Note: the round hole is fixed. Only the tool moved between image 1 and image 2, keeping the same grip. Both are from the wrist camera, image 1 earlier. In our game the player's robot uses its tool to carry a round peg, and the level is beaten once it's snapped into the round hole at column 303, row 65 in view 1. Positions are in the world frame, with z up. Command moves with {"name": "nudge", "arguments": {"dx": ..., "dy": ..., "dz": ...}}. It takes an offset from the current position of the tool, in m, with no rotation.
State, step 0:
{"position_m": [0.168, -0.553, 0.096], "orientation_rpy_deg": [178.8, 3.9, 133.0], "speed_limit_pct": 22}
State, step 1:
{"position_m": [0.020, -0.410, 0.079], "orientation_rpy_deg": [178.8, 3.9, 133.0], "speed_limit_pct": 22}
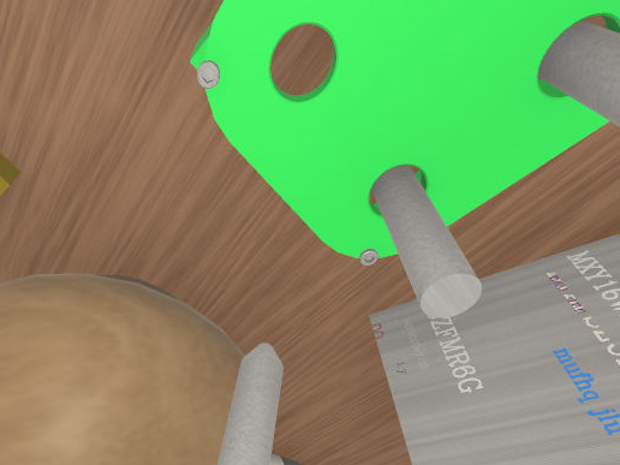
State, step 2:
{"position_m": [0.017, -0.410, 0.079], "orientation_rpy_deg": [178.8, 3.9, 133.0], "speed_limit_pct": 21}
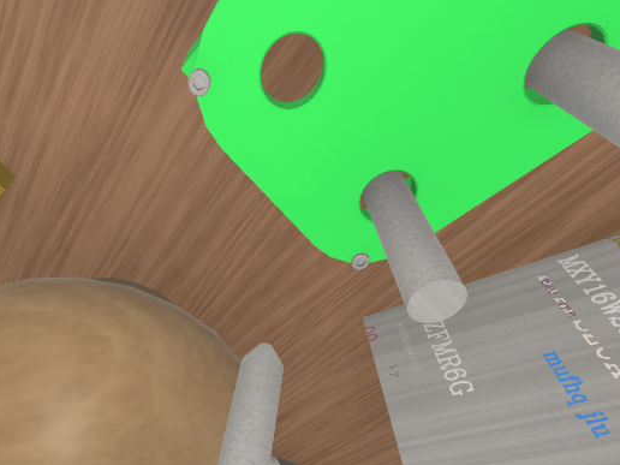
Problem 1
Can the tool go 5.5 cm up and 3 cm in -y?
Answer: {"name": "nudge", "arguments": {"dx": 0.000, "dy": -0.030, "dz": 0.055}}

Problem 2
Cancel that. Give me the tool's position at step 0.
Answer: [0.168, -0.553, 0.096]

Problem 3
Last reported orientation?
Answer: [178.8, 3.9, 133.0]
